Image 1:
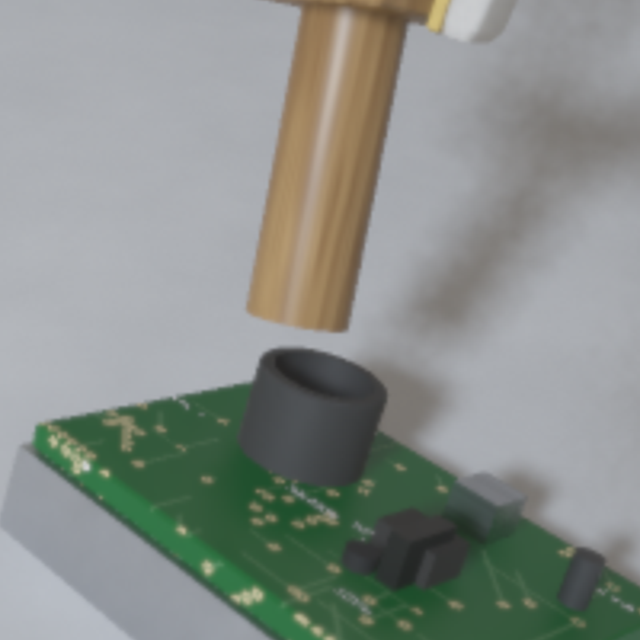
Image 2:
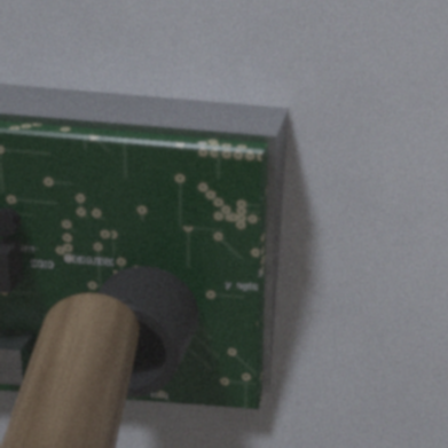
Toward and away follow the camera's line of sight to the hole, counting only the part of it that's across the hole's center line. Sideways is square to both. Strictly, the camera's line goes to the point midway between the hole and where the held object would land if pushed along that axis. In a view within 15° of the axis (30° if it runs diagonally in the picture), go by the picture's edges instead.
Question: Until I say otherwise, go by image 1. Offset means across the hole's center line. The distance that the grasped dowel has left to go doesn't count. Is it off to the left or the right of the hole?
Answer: left
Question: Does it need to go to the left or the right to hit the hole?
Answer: right
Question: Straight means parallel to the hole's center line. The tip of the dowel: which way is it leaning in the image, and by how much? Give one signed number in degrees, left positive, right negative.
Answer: -6°
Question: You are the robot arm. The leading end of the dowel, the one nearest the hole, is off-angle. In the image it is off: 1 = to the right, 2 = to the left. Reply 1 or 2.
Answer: 1
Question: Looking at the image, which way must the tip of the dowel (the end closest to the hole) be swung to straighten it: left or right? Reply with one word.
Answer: left
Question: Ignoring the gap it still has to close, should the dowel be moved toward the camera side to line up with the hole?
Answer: No
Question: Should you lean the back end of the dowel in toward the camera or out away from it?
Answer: toward
